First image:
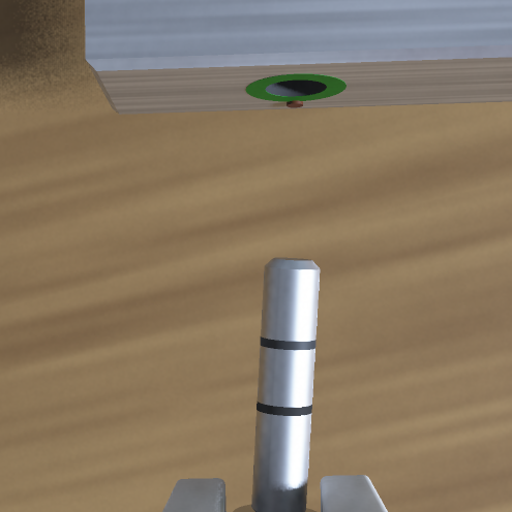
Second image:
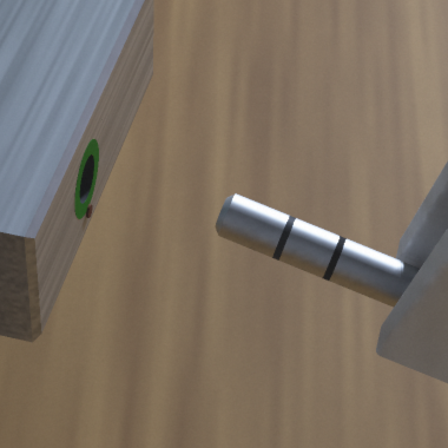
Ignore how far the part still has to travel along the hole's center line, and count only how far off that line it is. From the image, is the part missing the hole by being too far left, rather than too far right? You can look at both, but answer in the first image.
Yes
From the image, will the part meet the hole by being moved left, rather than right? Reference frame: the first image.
No
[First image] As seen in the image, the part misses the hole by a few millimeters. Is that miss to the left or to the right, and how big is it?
To the left, 1 mm
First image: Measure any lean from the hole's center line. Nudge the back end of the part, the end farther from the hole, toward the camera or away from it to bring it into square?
Toward the camera
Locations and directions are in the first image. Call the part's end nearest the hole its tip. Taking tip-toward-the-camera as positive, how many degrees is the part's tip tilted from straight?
10 degrees
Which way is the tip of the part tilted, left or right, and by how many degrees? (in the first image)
Right, 5 degrees
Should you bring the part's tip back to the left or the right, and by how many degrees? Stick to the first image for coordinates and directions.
The left, 5°
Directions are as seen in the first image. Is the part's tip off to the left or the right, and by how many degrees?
The right, 5°
